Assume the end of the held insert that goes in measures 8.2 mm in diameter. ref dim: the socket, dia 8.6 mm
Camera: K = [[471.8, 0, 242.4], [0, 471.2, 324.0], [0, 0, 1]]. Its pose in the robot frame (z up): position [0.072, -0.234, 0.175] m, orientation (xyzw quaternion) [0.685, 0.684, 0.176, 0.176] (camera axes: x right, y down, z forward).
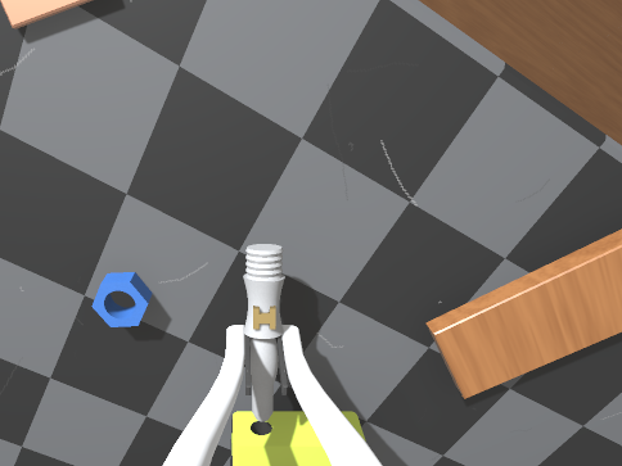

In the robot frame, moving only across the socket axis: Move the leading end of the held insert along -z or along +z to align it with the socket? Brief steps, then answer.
Move right ≈ -0.4 mm, along [0.00, 1.00, 0.05]
Move farther from the camera ≈ 3.6 mm, along [0.00, 0.05, -1.00]
z: -0.4 × 0.05 + 3.6 × -1.0 = -3.6 mm
Final answer: -z
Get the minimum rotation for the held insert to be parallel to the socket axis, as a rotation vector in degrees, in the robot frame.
[0, 8, 0]
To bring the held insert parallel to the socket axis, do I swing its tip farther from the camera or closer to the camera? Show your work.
Tip at x=262, y=418
50 mm back along its center line: x=263, y=296
If it were straight, that would be at x=265, y=303
The difference has a component of 8.5 px farther from the camera
At about 1.25 px/mm, that's 8.5 / 1.25 = 6.8 mm
Its back end leans asin(6.8 / 50) = 8° that way, so its tip points closer to the camera
Final answer: farther
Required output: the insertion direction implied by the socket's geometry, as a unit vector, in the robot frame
[1.00, 0.00, 0.00]
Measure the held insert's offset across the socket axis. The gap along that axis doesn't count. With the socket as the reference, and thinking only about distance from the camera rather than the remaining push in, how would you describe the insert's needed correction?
Further from the camera
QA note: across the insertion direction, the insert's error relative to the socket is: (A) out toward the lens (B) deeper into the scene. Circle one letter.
A
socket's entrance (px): x=261, y=427
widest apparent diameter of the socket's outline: 21 px
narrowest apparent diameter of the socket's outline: 14 px
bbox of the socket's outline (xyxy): [250, 420, 271, 435]
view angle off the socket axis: 49°
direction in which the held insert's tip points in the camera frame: [0.00, 0.93, 0.36]
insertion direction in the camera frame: [0.00, 0.88, 0.48]
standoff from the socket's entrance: 8.0 mm
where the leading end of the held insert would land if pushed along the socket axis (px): x=262, y=433
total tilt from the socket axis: 8°
